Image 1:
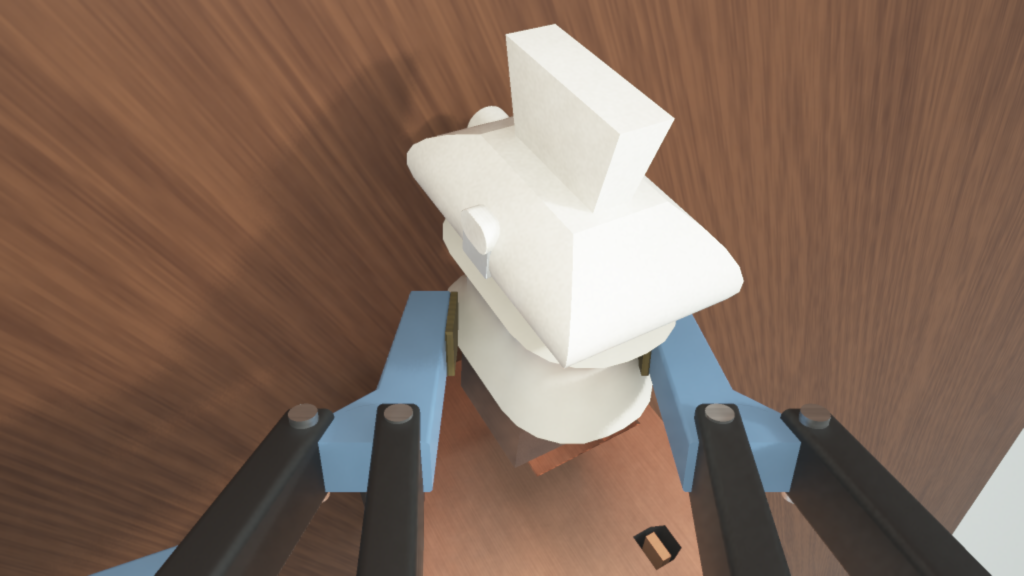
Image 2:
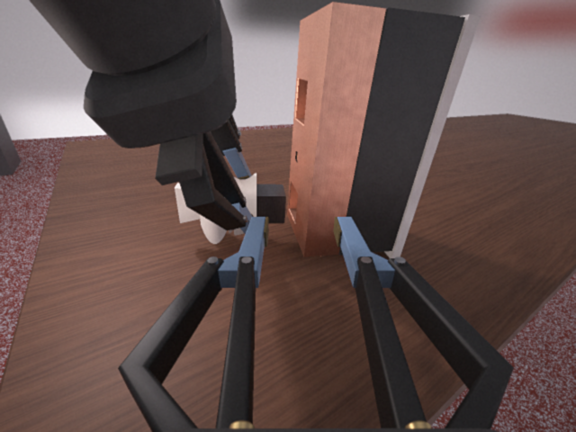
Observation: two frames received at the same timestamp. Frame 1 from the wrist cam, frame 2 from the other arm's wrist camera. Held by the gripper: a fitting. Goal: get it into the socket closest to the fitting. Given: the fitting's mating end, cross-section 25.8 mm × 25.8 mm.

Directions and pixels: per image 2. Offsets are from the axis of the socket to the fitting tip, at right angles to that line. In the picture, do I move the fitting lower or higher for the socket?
Move it higher in the picture.

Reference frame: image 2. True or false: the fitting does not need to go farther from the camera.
False

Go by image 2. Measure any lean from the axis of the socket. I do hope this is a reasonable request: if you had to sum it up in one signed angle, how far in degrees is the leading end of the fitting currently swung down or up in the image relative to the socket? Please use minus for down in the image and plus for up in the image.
-2°

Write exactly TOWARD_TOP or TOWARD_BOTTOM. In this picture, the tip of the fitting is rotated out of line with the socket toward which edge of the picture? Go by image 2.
TOWARD_BOTTOM

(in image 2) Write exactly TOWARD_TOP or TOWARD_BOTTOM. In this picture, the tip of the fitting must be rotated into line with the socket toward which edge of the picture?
TOWARD_TOP

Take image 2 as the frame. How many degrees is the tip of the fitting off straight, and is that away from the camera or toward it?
4°, toward the camera

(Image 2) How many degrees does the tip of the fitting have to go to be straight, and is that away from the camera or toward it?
4°, away from the camera

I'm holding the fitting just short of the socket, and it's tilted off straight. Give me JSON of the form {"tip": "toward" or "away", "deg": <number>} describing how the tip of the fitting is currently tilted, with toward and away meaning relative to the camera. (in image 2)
{"tip": "toward", "deg": 4}
